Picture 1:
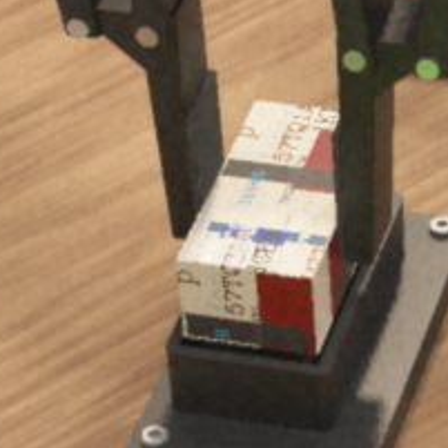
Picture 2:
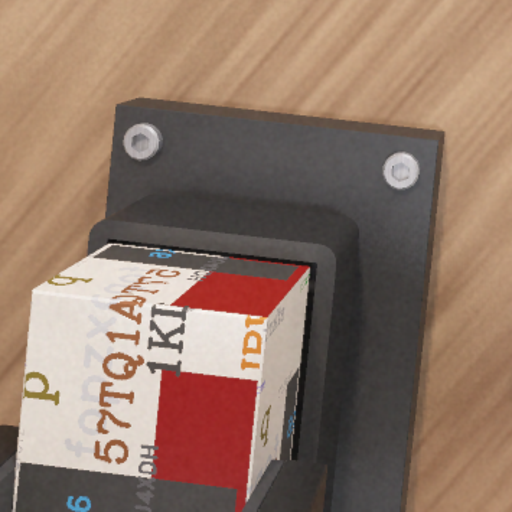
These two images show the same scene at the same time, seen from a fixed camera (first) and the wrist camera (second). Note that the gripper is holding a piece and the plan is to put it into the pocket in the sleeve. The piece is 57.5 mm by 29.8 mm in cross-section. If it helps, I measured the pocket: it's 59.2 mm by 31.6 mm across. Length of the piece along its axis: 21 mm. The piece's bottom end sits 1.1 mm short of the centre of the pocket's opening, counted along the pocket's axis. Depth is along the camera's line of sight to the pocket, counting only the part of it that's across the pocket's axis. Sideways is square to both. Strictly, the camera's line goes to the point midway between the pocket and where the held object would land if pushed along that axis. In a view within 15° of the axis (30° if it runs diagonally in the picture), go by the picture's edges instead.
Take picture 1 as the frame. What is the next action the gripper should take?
It's lined up and straight, so slide it straight in.
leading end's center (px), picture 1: (288, 263)
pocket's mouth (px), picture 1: (287, 269)
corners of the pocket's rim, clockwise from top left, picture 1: (257, 180), (390, 197), (318, 365), (178, 345)
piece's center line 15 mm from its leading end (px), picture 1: (284, 209)
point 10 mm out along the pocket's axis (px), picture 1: (284, 233)
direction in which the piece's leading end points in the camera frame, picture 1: [0.08, 0.67, 0.74]
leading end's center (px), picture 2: (191, 447)
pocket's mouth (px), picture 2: (192, 447)
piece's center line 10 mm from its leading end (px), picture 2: (163, 483)
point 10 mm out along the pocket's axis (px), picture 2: (165, 484)
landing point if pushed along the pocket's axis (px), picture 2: (194, 443)
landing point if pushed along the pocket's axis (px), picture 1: (288, 267)
